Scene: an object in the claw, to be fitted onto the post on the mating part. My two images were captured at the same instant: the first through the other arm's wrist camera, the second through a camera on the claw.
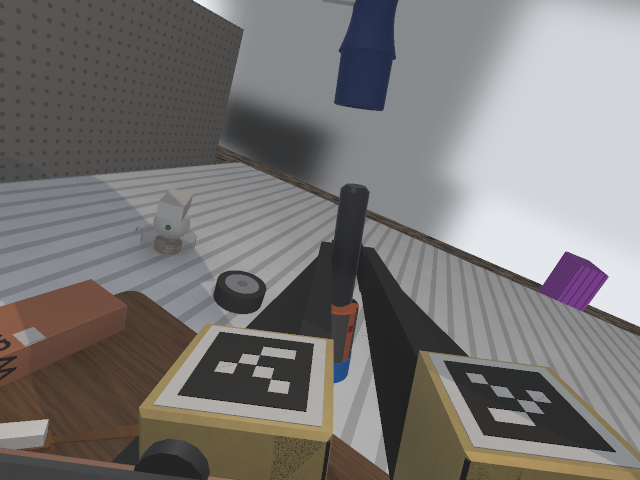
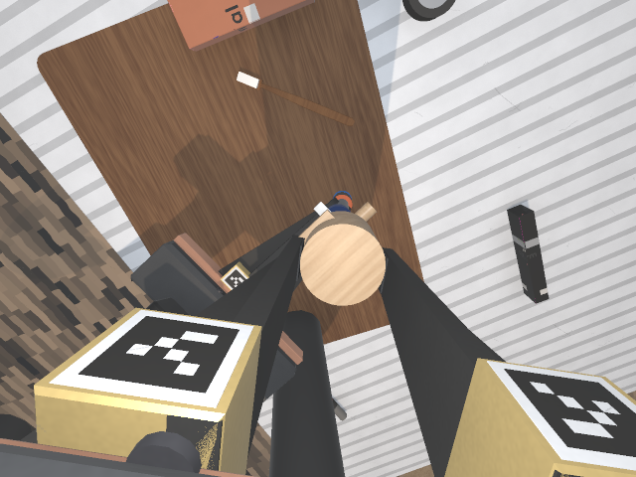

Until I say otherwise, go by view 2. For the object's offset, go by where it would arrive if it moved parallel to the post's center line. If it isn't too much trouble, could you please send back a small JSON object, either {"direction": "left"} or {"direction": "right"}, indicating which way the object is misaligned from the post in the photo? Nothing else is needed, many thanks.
{"direction": "left"}
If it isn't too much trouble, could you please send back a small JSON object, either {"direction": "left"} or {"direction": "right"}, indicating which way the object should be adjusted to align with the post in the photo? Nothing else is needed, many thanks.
{"direction": "right"}
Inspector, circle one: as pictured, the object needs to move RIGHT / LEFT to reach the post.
Right
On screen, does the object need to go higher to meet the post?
No
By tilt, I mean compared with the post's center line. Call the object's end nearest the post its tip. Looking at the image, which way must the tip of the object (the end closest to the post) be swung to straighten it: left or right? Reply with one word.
right
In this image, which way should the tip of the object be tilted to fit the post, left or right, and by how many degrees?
Right, 2 degrees
